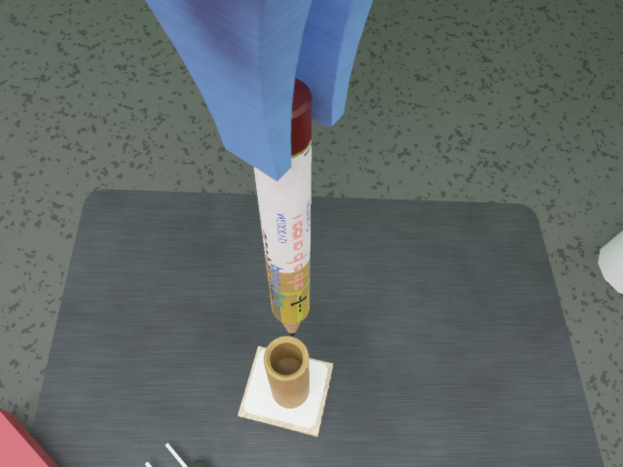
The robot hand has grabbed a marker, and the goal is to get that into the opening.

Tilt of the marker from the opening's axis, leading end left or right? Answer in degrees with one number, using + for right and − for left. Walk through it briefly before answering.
Leading end at (292, 335)
50 mm back along its center line: (289, 282)
If it were straight, that would be at (287, 288)
The difference has a component of 2.1 px right
At about 2.72 px/mm, that's 2.1 / 2.72 = 0.8 mm
Its rear end leans asin(0.8 / 50) = 1° that way, so its leading end points left
Final answer: -1
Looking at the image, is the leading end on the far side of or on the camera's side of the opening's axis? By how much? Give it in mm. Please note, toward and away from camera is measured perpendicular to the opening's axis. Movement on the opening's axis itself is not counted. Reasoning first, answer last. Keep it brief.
Leading end at (292, 335), opening at (286, 357)
Gap along the axis ≈ 19.1 mm
Pushed straight in, it lands at (293, 348)
Its miss has a component of 8.1 px away from the camera
Scale that way ≈ 2.04 px/mm
Offset = 8.1 / 2.04 = 4.0 mm
Final answer: Far side, 4.0 mm
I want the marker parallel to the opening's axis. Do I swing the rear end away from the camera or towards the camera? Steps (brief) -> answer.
Leading end at (292, 335)
50 mm back along its center line: (289, 282)
If it were straight, that would be at (287, 288)
The difference has a component of 6.2 px away from the camera
At about 2.47 px/mm, that's 6.2 / 2.47 = 2.5 mm
Its rear end leans asin(2.5 / 50) = 3° that way, so its leading end points towards the camera
Final answer: Towards
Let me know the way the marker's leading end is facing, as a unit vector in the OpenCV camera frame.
[-0.01, 0.55, 0.83]
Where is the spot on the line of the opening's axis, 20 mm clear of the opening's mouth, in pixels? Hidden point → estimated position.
(284, 344)
